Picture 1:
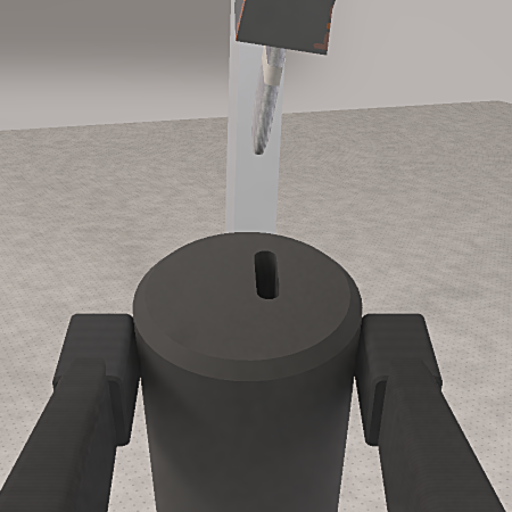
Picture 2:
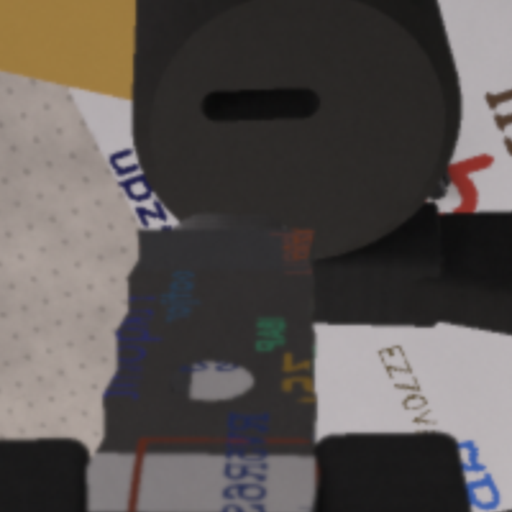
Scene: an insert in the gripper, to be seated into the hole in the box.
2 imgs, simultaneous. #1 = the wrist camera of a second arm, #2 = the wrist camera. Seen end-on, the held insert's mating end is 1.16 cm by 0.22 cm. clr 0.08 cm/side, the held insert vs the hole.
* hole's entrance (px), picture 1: x=266, y=274
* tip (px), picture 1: x=257, y=142
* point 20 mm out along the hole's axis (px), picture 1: x=269, y=167
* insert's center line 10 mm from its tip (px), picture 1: x=269, y=78
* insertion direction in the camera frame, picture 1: [0.00, 0.76, 0.65]
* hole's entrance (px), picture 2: x=260, y=104
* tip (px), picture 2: x=231, y=221
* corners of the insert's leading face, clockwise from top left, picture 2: x=190, y=214, x=272, y=214, x=272, y=229, x=190, y=228
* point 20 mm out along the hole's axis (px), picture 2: x=267, y=195
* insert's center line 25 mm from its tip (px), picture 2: x=222, y=324
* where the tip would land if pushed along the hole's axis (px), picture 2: x=226, y=119
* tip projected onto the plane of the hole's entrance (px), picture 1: x=255, y=260
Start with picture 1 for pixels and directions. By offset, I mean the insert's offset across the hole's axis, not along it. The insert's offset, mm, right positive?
-1.8 mm
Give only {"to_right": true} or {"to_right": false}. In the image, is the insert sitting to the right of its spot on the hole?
{"to_right": false}
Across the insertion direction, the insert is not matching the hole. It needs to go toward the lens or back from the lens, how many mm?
Toward the lens, 3.7 mm.
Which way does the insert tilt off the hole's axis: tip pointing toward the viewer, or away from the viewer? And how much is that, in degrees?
4° toward
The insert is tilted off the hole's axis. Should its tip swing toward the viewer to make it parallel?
no
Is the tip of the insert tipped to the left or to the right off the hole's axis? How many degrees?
9° left
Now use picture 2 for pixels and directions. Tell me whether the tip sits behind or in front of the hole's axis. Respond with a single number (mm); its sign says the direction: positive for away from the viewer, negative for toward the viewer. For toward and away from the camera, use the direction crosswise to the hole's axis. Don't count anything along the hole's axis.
+1.5
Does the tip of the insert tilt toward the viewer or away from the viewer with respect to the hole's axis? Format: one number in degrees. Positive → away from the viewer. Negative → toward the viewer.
+9
